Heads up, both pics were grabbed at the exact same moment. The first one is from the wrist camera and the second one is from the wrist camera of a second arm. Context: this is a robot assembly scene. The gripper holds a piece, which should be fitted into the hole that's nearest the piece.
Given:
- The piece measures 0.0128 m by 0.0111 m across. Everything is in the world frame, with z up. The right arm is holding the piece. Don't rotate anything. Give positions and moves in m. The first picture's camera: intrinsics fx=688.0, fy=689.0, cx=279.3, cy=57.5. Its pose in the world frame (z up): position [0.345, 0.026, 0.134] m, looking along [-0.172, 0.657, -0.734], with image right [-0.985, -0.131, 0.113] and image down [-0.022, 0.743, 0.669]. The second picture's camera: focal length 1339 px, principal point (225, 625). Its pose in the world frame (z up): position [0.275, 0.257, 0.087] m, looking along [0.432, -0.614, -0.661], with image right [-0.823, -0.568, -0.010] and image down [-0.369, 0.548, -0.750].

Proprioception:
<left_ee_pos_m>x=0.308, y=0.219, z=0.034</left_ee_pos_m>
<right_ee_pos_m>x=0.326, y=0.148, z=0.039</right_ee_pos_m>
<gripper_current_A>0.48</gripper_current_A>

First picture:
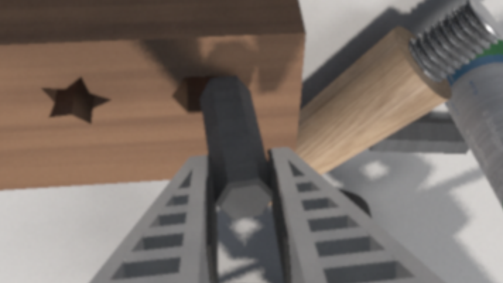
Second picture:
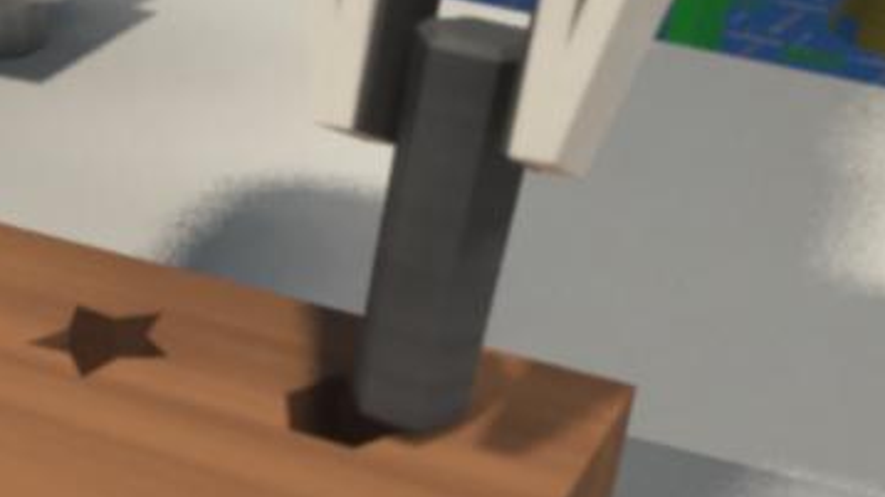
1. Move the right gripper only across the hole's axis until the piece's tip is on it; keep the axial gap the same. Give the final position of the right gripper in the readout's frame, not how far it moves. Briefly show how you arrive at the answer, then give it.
Now at x=0.326, y=0.148, z=0.039
Move by x=0.006, y=0.002, z=0.000
x: 0.326 + 0.006 = 0.332
y: 0.148 + 0.002 = 0.150
z: 0.039 + 0.000 = 0.039
So: x=0.332, y=0.150, z=0.039
